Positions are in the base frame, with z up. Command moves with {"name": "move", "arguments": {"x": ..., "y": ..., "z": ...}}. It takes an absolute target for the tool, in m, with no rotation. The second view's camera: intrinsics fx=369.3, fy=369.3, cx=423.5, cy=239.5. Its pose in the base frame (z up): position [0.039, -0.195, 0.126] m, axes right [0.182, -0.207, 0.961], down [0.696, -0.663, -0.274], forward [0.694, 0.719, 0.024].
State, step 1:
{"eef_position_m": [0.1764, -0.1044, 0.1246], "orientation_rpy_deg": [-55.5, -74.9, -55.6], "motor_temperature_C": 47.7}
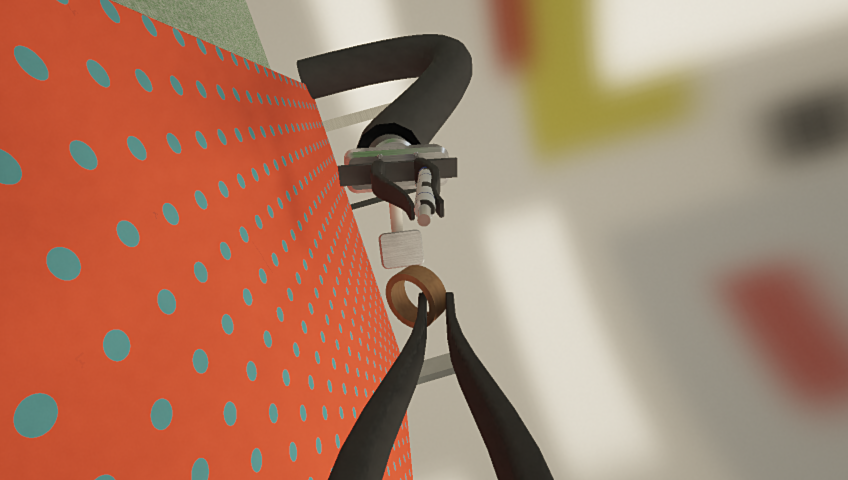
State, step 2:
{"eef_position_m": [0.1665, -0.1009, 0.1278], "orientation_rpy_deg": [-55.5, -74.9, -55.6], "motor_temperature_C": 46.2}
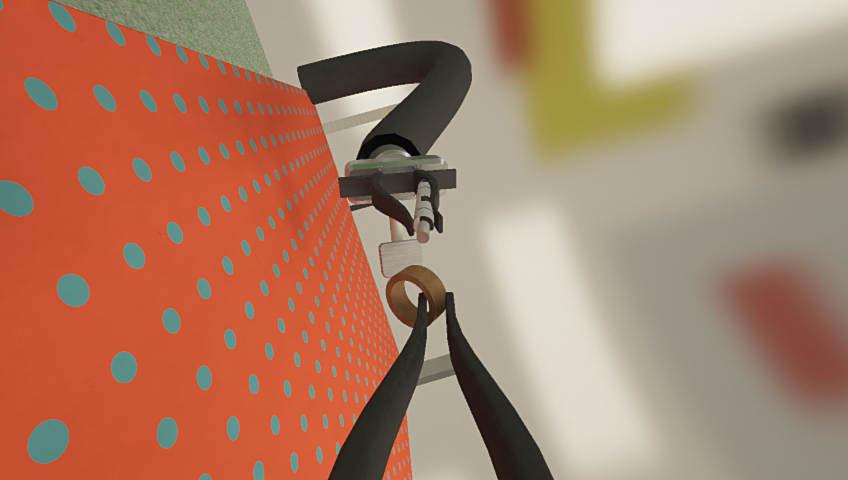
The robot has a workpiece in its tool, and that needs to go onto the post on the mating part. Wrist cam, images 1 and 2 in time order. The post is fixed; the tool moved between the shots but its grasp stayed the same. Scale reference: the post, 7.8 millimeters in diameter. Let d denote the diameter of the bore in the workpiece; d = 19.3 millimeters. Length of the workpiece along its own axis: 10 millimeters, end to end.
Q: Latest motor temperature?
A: 46.2 C
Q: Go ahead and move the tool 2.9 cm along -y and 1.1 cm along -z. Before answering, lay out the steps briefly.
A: Now at [0.1665, -0.1009, 0.1278]
Move by [0.0000, -0.0290, -0.0110]
x: 0.1665 + 0.0000 = 0.1665
y: -0.1009 - 0.0290 = -0.1299
z: 0.1278 - 0.0110 = 0.1168
Final answer: {"name": "move", "arguments": {"x": 0.1665, "y": -0.1299, "z": 0.1168}}
